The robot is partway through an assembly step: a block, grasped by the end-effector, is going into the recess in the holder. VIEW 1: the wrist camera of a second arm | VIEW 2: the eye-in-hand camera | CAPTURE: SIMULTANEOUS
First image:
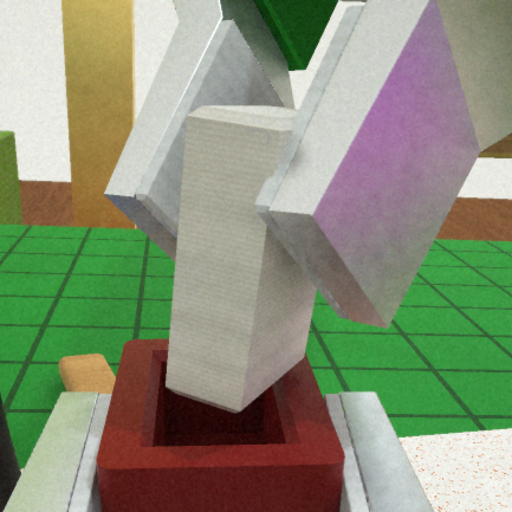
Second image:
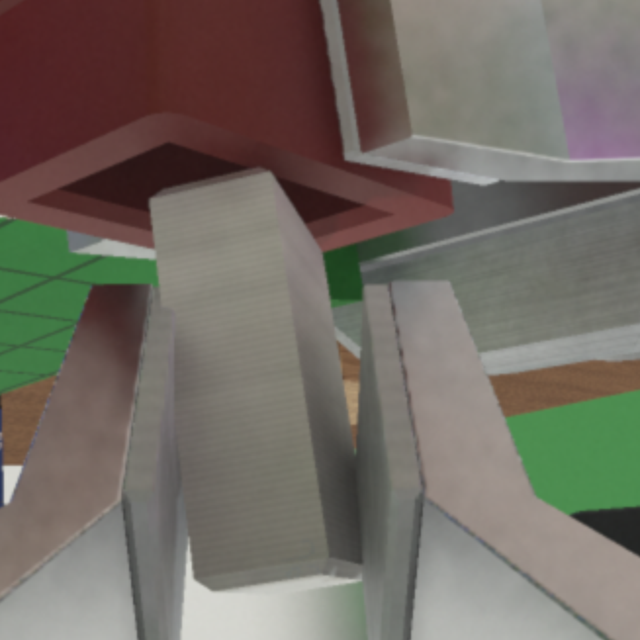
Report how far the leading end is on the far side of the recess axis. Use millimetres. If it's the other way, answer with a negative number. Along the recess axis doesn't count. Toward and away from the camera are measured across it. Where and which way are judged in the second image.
-2.2
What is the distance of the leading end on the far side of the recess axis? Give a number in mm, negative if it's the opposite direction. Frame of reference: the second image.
-2.2
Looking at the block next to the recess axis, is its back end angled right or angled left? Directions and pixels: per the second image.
Right
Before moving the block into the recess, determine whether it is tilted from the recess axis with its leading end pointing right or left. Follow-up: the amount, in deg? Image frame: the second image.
Left, 5°
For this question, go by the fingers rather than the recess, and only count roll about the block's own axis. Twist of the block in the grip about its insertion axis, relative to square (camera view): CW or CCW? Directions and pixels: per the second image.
CCW
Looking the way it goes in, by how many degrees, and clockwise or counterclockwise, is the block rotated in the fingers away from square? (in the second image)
It's rotated 14° counterclockwise away from square.
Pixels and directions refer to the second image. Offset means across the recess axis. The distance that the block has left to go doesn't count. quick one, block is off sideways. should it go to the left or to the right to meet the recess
to the left
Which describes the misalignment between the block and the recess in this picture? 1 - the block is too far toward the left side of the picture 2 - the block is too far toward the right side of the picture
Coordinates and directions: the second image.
2
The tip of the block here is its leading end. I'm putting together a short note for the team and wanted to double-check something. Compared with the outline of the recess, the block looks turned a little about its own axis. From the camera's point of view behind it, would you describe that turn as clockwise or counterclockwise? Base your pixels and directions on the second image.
Clockwise
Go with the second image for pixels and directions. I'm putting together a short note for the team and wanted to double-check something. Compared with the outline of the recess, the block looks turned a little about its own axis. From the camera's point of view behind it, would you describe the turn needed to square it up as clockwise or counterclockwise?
Counterclockwise
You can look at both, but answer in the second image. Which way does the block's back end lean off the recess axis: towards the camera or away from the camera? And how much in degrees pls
Towards, 4°
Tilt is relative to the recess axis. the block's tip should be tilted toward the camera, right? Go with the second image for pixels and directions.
yes
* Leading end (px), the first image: [238, 377]
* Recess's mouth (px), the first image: [216, 390]
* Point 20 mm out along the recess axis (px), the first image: [215, 232]
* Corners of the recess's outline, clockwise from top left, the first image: [161, 353], [265, 351], [287, 438], [151, 441]
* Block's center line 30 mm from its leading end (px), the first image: [273, 123]
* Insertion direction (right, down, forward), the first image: [0.00, 0.88, 0.48]
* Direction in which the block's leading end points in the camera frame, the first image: [-0.11, 0.87, 0.47]
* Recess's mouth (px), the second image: [219, 208]
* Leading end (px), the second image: [241, 216]
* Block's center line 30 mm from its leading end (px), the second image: [292, 569]
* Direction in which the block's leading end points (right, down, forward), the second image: [-0.14, -0.95, 0.30]
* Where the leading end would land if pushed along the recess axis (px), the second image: [240, 199]
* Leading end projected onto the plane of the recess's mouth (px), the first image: [238, 389]
